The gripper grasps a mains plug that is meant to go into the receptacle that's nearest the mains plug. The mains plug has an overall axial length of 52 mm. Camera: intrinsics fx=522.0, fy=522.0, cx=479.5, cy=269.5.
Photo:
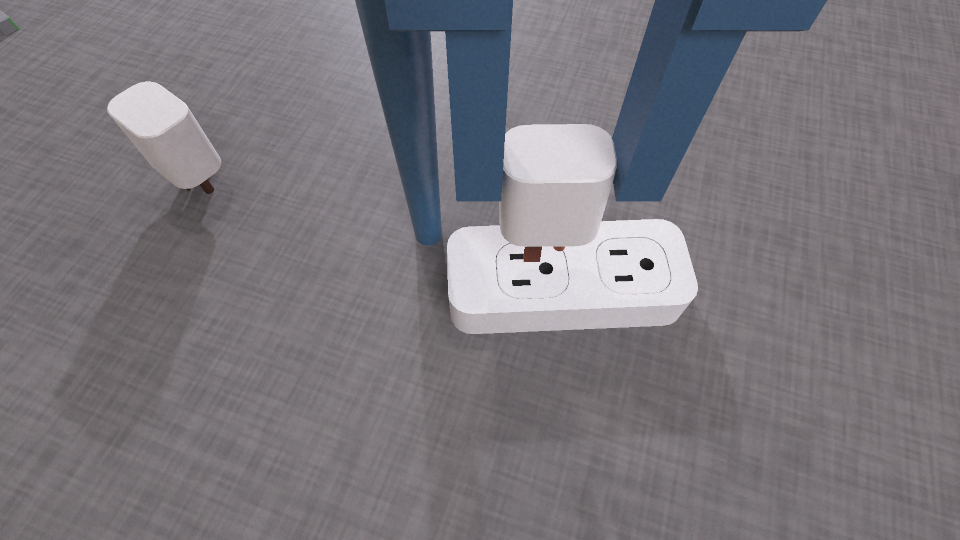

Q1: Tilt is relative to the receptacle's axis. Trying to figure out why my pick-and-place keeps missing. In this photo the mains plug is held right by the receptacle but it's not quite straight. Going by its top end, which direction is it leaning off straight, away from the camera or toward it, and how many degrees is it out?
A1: Away from the camera, 2°

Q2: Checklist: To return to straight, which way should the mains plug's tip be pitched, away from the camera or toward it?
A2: The tip should be pitched 2° away from the camera.

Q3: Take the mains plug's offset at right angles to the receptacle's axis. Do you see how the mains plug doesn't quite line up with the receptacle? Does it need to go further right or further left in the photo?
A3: It needs to go further left.

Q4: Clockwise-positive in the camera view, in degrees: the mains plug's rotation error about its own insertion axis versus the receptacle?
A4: 3°

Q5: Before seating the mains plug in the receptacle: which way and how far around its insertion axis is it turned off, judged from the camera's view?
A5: clockwise 3°

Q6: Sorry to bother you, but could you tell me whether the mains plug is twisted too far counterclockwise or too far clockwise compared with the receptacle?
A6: Clockwise
